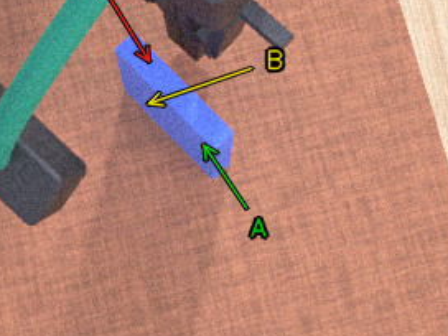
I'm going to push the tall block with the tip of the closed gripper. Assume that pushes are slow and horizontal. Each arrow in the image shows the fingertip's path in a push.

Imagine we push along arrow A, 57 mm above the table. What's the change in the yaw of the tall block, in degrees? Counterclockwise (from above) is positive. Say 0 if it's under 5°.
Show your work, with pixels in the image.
The push goes from [246, 208] to [204, 145].
In the image, it goes mostly up.
The center of mass is at [175, 109]. Projected to the push's height, it's at [174, 101].
The push's line passes through the center of mass.
Pushing up, through the center of mass, slides it with almost no turn.
Answer: 0
